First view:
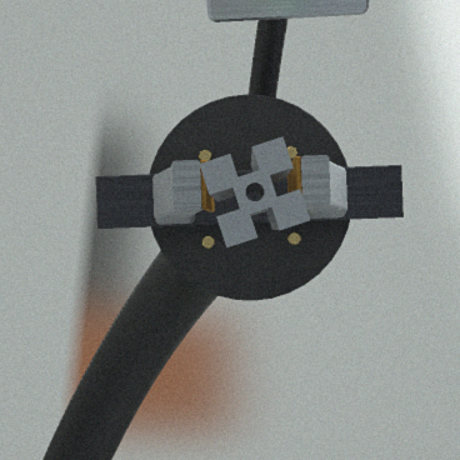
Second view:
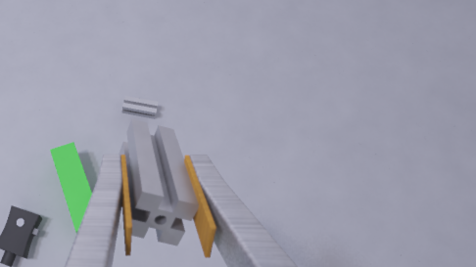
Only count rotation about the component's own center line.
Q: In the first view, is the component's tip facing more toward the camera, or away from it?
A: toward
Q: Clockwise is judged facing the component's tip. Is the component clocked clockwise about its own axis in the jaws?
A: no
